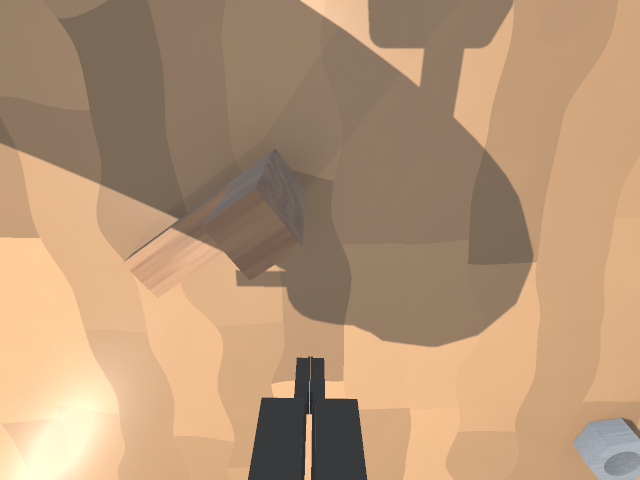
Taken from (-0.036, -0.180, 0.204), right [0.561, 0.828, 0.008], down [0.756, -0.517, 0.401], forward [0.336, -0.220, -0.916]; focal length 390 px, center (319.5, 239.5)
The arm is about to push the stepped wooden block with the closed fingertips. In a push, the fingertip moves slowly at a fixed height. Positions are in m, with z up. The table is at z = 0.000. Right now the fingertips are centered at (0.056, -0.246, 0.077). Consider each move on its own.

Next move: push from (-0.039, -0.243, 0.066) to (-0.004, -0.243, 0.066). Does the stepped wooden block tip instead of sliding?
Yes

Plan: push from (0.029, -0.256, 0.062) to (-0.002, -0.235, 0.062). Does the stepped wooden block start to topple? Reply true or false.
true

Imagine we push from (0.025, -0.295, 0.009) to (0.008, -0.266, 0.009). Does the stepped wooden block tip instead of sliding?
No.

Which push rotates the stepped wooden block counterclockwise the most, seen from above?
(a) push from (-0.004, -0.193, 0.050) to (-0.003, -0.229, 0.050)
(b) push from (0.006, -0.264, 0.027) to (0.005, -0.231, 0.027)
(b)

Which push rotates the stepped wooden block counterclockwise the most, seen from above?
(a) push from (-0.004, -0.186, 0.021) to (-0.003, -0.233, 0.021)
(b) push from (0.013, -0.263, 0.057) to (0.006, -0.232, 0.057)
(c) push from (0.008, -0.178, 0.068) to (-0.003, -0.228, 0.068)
(b)

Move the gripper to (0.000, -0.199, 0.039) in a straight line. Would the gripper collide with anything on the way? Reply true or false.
true
